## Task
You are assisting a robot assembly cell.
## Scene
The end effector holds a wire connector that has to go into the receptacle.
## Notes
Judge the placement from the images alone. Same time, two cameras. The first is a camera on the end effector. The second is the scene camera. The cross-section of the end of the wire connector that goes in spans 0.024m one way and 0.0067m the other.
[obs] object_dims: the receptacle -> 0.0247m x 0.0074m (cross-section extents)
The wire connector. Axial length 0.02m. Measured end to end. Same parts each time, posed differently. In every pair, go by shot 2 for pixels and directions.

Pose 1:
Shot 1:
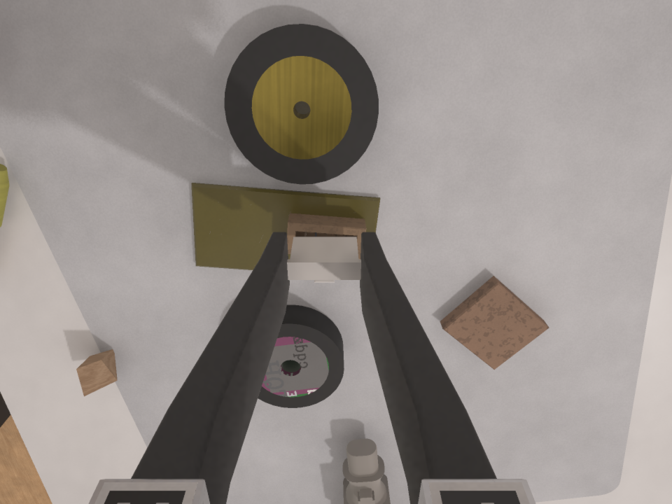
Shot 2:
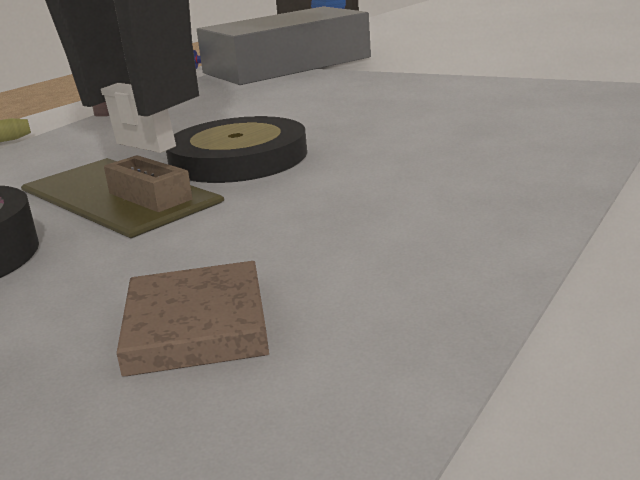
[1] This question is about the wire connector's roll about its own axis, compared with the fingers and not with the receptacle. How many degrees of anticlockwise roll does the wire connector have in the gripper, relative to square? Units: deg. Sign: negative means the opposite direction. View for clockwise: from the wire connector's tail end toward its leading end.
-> 0

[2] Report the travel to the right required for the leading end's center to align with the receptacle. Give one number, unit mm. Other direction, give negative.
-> -1.8

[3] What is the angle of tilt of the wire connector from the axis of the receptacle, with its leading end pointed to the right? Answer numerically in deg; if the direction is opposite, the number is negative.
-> 3
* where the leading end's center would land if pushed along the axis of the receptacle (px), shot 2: (149, 165)
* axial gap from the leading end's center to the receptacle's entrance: 7.2 mm

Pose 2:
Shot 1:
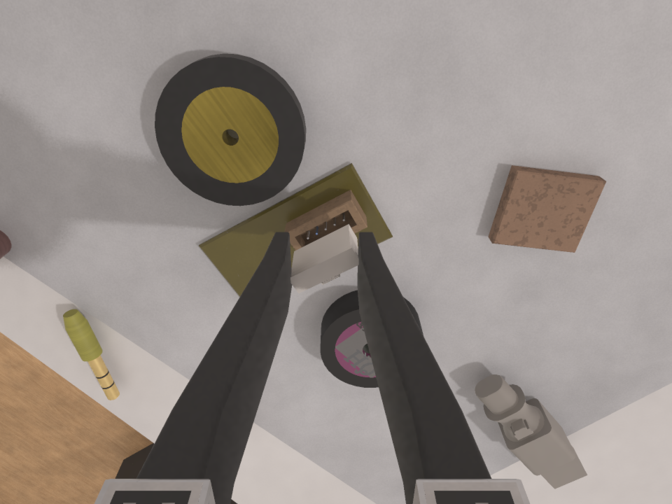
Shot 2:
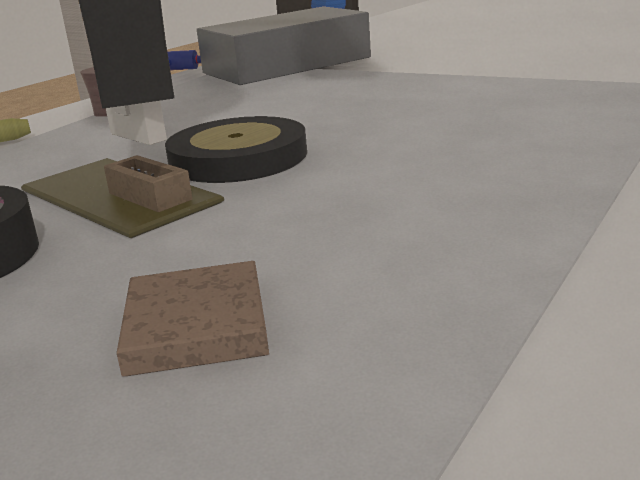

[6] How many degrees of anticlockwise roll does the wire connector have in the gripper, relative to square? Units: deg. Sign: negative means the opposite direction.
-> 29

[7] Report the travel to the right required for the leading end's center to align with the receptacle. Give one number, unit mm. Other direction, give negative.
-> 0.2

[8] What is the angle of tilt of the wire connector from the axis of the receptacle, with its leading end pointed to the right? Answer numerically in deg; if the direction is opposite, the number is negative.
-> 0
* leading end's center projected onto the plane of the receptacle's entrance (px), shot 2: (144, 167)
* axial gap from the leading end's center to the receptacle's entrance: 10.8 mm

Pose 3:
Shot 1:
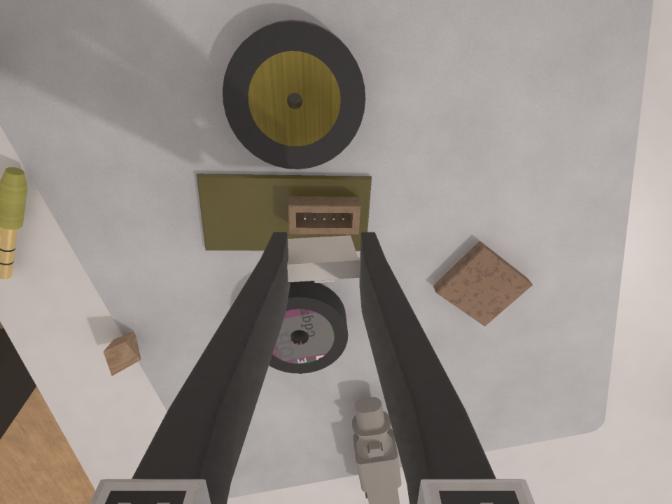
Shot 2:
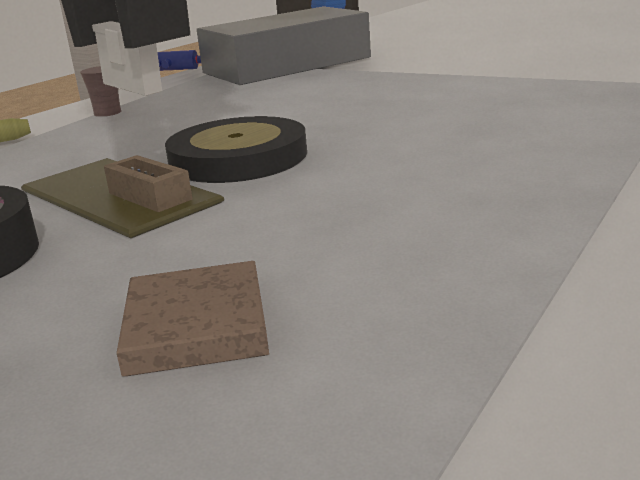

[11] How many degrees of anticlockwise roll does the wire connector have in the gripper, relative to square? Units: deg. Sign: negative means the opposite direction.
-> 0

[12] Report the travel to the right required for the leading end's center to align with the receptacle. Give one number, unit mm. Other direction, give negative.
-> -0.8

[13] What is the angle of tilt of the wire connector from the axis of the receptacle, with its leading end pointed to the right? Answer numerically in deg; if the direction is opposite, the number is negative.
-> -2
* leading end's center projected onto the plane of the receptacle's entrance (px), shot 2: (146, 164)
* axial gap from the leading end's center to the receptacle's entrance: 26.6 mm

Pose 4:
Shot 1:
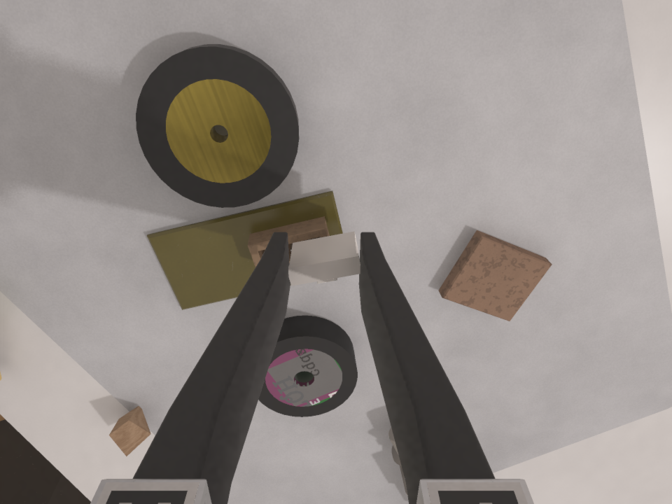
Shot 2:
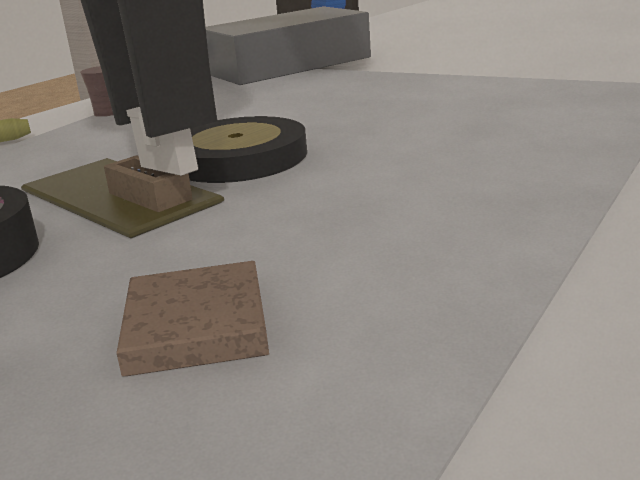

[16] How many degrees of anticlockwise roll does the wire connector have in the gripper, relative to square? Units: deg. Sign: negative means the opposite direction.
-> 12

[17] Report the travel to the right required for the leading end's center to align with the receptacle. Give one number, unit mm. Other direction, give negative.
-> -7.8

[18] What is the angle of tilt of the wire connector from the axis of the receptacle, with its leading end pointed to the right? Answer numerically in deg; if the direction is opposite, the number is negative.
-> 2
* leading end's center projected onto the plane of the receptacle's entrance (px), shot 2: (170, 174)
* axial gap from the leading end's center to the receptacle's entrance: 1.9 mm

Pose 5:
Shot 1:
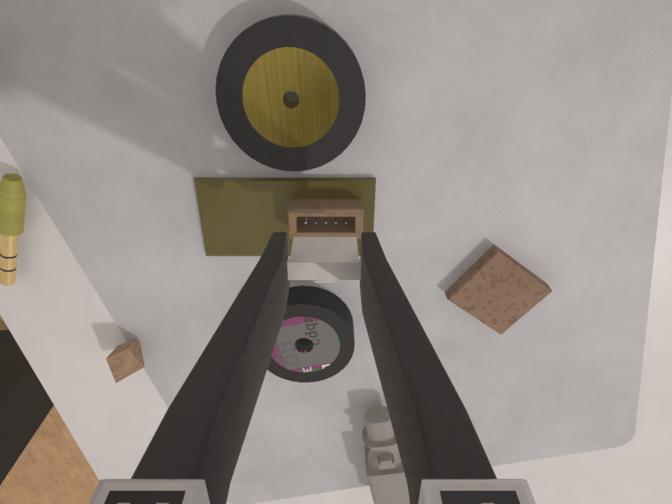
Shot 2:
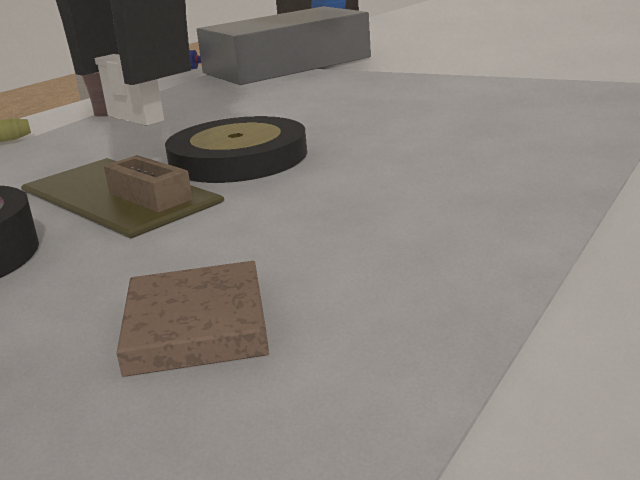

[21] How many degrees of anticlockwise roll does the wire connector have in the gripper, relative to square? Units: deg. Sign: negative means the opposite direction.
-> 0

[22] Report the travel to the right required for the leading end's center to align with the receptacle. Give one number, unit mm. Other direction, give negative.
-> 0.0

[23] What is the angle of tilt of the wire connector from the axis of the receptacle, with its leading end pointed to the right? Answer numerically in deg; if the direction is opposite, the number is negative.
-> 0
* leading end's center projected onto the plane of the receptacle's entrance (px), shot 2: (144, 167)
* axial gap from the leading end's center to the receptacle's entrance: 17.1 mm

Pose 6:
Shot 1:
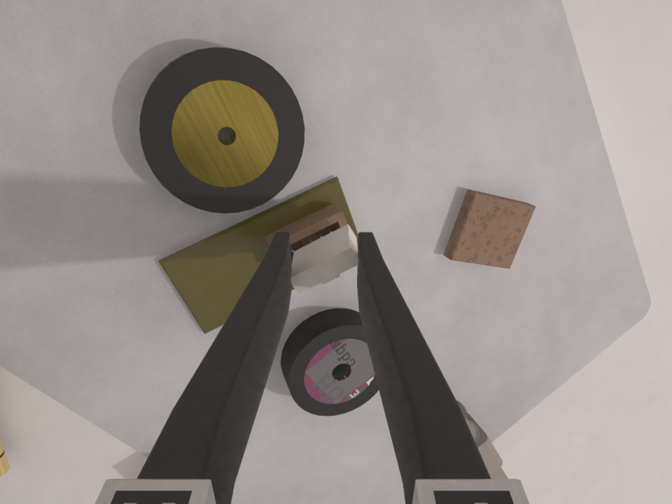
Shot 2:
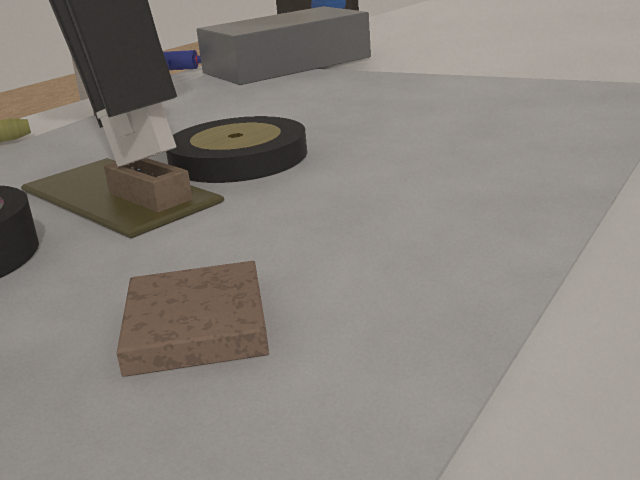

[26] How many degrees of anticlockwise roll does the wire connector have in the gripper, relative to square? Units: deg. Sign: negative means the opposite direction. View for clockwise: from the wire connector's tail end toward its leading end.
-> 30

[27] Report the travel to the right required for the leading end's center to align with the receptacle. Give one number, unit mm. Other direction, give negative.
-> -1.3

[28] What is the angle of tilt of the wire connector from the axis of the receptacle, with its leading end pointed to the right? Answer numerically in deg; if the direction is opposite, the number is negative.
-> 9
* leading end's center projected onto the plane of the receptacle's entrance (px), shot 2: (149, 169)
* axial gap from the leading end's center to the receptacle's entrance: 4.3 mm
